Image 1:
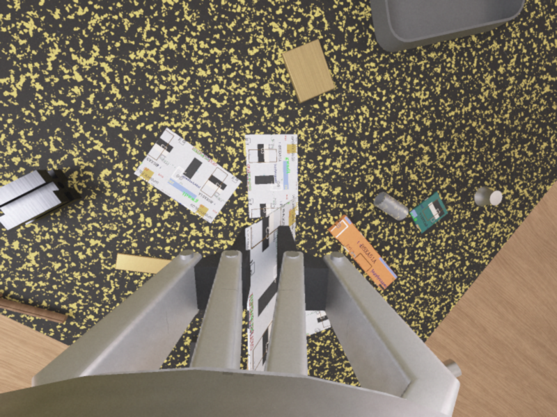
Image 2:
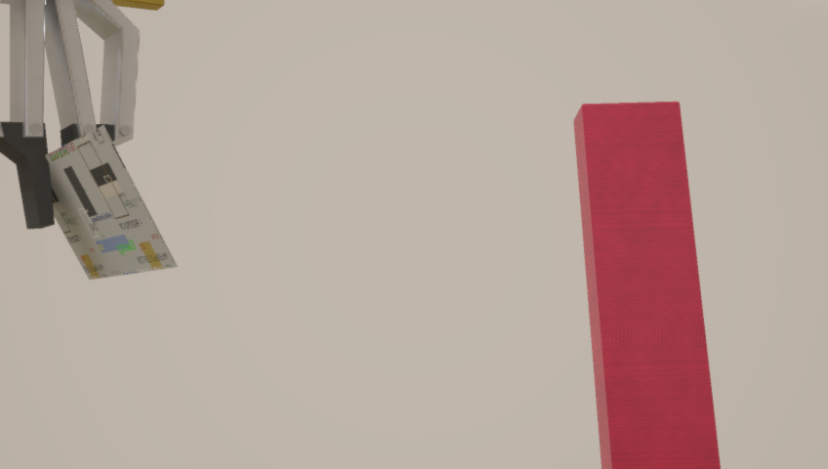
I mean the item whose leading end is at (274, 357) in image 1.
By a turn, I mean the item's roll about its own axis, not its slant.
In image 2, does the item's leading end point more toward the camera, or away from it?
toward
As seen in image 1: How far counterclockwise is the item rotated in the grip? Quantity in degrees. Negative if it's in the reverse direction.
-24
